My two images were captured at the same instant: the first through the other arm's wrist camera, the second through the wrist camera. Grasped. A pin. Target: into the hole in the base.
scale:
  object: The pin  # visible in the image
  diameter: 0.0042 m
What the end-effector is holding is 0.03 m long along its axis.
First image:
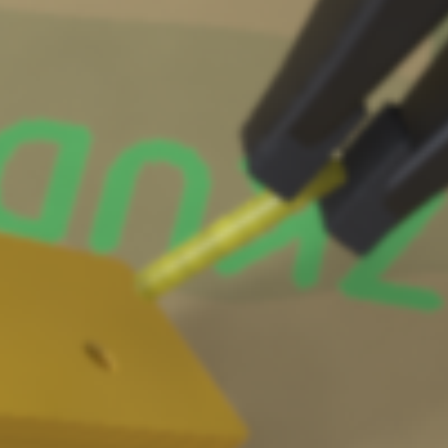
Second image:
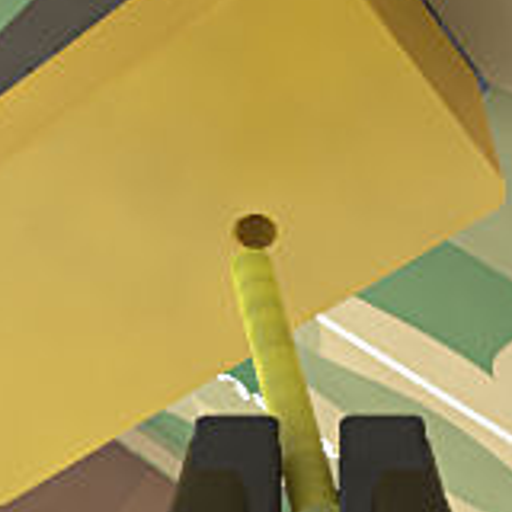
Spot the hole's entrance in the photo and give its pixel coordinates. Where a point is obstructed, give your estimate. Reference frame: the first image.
(99, 355)

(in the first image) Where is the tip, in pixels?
(143, 288)

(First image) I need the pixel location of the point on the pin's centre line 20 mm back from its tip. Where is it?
(266, 210)

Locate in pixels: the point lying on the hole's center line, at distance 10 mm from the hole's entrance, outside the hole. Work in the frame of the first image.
(145, 301)

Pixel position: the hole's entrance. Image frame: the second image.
(256, 234)

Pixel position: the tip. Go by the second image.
(250, 263)

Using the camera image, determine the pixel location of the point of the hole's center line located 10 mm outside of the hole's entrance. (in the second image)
(252, 287)

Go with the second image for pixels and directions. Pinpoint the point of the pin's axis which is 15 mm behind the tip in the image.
(280, 376)

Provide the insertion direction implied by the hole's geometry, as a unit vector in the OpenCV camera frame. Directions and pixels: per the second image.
[-0.01, -0.56, 0.83]

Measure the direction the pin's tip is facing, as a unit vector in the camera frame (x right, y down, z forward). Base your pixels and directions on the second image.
[-0.23, -0.69, 0.69]

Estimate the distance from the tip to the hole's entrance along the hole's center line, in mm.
10.0

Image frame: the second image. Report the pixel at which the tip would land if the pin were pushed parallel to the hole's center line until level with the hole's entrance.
(254, 211)

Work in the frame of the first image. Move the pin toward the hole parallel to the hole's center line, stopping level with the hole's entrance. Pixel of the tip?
(97, 343)

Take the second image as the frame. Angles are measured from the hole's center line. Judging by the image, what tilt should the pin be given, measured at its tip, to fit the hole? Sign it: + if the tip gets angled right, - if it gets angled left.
14°

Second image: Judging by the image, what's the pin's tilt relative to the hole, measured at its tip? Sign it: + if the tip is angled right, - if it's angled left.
-14°

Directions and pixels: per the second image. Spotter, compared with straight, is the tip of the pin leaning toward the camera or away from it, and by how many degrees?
Toward the camera, 10°

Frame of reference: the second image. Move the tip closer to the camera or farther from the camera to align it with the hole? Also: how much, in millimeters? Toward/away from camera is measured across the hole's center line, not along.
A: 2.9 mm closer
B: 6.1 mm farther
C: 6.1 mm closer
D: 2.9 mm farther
D

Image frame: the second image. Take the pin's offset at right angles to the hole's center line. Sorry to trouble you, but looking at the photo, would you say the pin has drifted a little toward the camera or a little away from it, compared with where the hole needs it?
toward
